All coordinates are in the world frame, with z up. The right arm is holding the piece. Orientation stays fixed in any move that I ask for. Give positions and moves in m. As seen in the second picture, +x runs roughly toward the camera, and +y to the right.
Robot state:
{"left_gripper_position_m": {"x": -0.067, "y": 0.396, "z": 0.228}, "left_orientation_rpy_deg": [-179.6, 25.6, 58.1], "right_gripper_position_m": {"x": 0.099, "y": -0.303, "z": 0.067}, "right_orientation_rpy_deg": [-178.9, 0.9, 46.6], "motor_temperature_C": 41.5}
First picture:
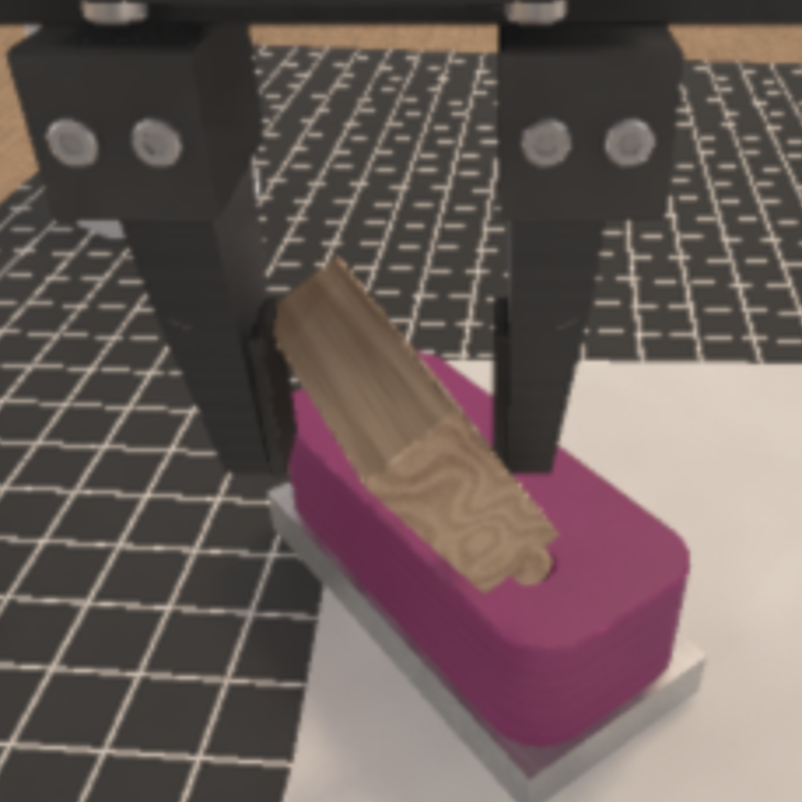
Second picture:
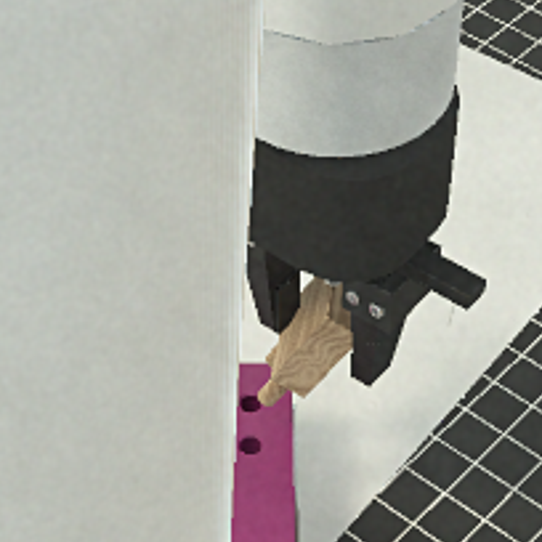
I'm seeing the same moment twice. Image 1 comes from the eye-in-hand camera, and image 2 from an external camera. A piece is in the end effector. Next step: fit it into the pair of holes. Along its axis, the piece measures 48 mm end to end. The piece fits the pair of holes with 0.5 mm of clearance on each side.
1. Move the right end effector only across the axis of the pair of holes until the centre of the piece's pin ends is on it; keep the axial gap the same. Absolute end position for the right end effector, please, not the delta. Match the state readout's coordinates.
{"x": 0.107, "y": -0.310, "z": 0.067}

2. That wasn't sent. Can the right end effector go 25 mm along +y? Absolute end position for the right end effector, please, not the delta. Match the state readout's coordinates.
{"x": 0.099, "y": -0.278, "z": 0.067}
